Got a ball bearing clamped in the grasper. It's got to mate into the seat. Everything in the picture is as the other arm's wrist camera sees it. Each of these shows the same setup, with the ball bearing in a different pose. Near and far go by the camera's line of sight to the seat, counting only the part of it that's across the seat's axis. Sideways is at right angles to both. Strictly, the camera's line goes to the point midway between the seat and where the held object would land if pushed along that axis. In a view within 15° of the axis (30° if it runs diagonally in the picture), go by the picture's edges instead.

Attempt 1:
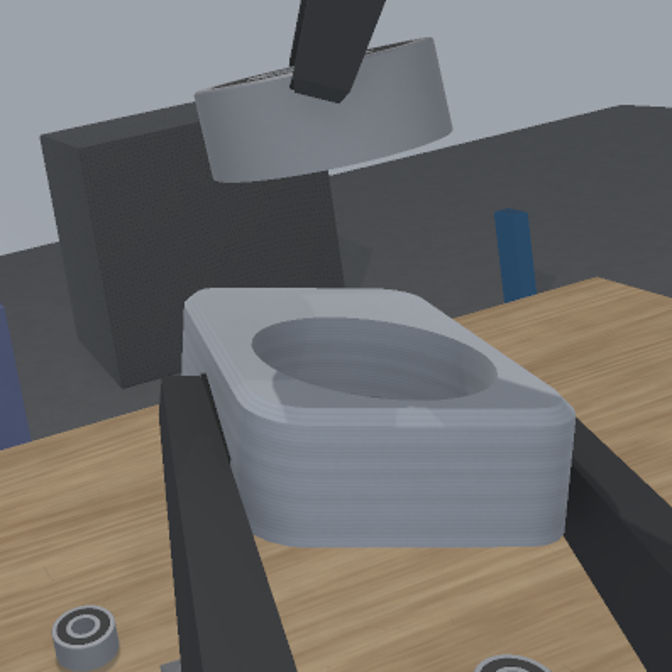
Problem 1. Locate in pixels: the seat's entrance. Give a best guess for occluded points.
(369, 353)

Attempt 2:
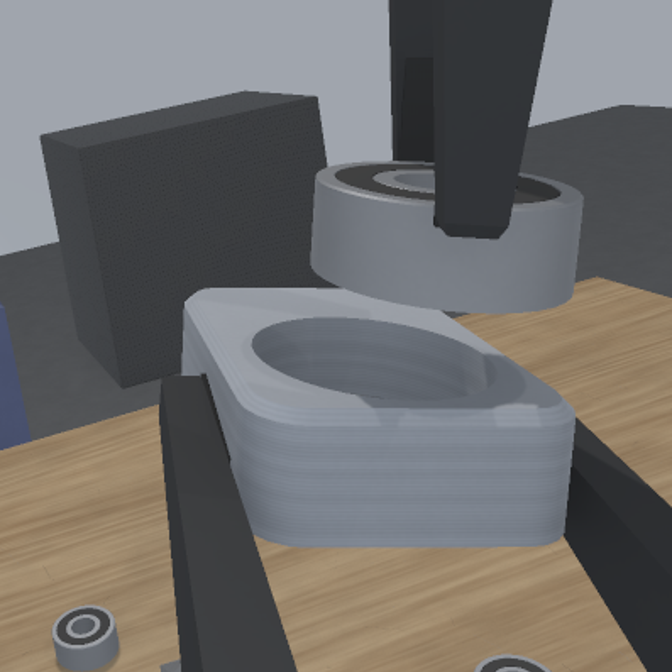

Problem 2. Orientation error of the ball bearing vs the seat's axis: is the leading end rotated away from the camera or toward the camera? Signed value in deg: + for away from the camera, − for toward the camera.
1

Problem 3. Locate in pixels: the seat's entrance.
(369, 353)
